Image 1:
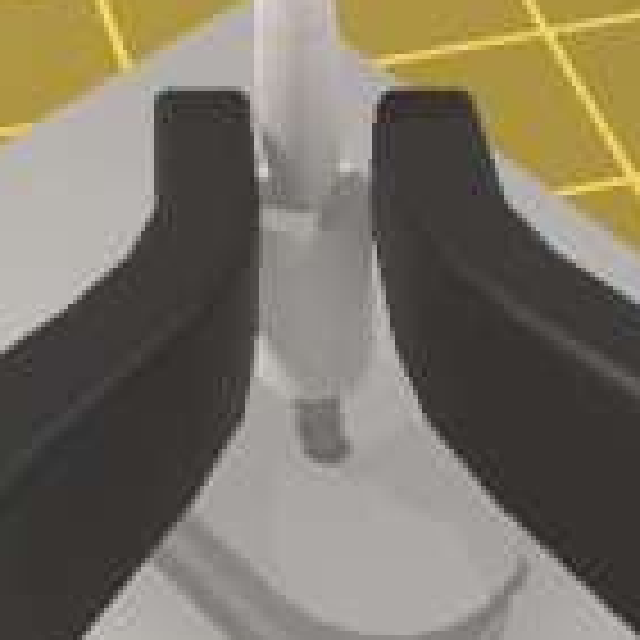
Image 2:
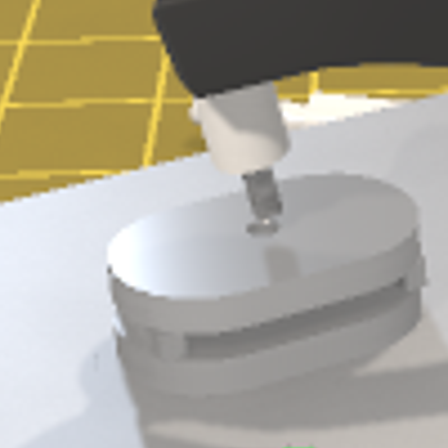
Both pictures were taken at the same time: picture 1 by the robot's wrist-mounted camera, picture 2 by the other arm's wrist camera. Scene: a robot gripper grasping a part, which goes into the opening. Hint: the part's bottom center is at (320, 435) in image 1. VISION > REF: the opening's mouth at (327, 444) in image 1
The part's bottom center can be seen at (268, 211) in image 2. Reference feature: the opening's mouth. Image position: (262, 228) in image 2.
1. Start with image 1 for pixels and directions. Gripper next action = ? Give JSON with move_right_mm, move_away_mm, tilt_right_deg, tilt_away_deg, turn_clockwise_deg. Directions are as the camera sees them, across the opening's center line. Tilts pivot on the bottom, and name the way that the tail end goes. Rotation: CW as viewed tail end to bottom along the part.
{"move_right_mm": 0.6, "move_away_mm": 1.2, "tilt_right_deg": 7, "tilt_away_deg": -9, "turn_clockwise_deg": 0}
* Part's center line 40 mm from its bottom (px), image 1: (295, 20)
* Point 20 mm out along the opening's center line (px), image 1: (345, 287)
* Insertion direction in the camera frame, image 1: [0.00, 0.68, 0.73]
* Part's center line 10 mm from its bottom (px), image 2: (247, 140)
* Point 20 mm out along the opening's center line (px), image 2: (252, 76)
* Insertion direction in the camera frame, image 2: [0.02, 0.90, 0.44]
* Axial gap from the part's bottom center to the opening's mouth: 3 mm
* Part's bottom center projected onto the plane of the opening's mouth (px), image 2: (269, 232)
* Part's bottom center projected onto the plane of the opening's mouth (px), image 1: (318, 455)

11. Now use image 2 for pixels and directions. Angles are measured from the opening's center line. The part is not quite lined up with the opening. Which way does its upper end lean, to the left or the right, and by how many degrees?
To the left, 11°

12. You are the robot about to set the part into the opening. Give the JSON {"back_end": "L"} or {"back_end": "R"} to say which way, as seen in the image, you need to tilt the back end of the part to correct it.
{"back_end": "R"}
